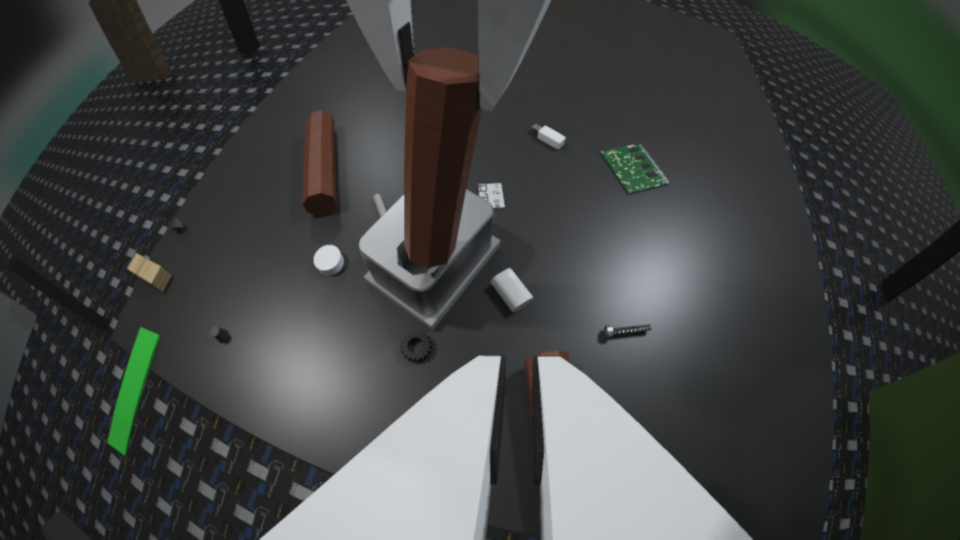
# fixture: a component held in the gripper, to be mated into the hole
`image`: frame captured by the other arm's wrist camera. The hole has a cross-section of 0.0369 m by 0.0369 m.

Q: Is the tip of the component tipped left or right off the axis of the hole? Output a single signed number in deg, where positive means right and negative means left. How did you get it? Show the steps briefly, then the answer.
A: Tip at [429, 246]
50 mm back along its center line: [433, 199]
If it were straight, that would be at [421, 203]
The difference has a component of 13.2 px right
At about 1.66 px/mm, that's 13.2 / 1.66 = 8.0 mm
Its rear end leans asin(8.0 / 50) = 9° that way, so its tip points left
Answer: -9

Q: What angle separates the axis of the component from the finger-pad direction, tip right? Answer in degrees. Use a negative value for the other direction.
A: -6

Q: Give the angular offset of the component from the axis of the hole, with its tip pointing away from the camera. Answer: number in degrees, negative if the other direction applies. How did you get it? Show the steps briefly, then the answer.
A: If it were straight, the component would be seen about 32° from end-on
It's seen about 35° from end-on
Its rear end leans 35 - 32 = 3° farther from the camera, so its tip points closer to the camera
Answer: -3

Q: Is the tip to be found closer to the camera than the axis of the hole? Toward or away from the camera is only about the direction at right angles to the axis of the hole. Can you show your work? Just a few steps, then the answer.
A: Tip at [429, 246], hole at [420, 252]
Gap along the axis ≈ 18.4 mm
Pushed straight in, it lands at [432, 259]
Its miss has a component of 9.1 px closer to the camera
Scale that way ≈ 1.14 px/mm
Offset = 9.1 / 1.14 = 8.0 mm
Answer: Yes

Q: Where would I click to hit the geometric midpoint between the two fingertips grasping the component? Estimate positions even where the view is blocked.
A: [446, 95]

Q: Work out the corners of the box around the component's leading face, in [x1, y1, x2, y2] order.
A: [404, 227, 454, 267]

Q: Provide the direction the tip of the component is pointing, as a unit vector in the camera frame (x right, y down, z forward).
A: [-0.16, 0.53, 0.83]

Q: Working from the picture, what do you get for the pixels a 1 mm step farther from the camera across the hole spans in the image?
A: 1.1

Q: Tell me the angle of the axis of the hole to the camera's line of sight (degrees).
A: 32°
